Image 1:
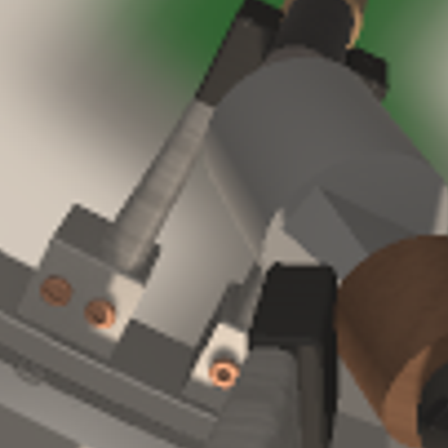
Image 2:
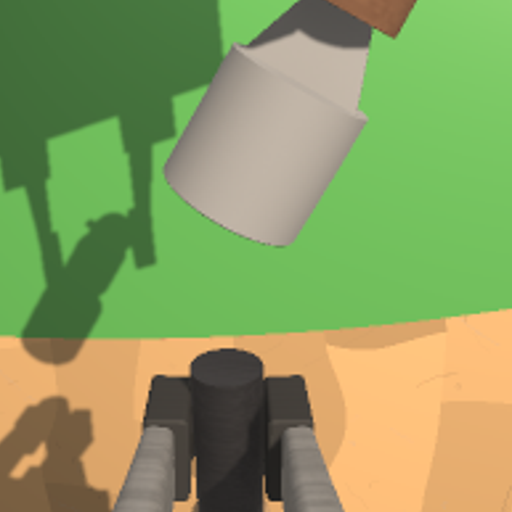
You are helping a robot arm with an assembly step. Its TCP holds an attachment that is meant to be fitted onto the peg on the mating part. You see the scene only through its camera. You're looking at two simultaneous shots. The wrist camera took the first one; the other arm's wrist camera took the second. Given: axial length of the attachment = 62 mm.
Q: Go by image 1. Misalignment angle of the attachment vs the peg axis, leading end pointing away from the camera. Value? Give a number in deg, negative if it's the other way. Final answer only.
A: -4
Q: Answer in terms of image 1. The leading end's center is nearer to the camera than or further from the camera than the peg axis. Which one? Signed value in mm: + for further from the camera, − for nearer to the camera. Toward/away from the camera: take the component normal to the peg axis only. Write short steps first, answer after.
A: Image 1: leading end at x=290, y=133, peg at x=297, y=83
Image 2: leading end at x=228, y=204, peg at x=226, y=366
Let g be the gap along the axis, d the offset away from image 1's camera, and s the offset to the right in image 1
s ≈ 1.4 mm
In image 1 it looks 6.5 mm out along the axis: 0.36 g + 0.93 d - 0.01 s = 6.5
In image 2 it looks 25.4 mm out along the axis: 0.84 g - 0.54 d + 0.06 s = 25.4
Solving: g = 27.7 mm, d = -3.7 mm
Final answer: -3.7
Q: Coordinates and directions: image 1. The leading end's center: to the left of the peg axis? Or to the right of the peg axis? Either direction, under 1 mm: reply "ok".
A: Right
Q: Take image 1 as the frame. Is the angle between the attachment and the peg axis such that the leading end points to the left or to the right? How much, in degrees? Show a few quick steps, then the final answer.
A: Leading end at x=290, y=133
30 mm back along its center line: x=387, y=275
If it were straight, that would be at x=254, y=235
The difference has a component of 140.5 px to the right
At about 9.34 px/mm, that's 140.5 / 9.34 = 15.0 mm
Its rear end leans asin(15.0 / 30) = 30° that way, so its leading end points to the left
Final answer: Left, 30 deg
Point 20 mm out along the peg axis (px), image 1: x=279, y=131
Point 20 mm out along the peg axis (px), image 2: x=223, y=259
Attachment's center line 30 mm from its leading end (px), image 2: x=325, y=37
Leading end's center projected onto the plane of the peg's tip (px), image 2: x=232, y=354
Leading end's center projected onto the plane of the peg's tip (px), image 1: x=313, y=65
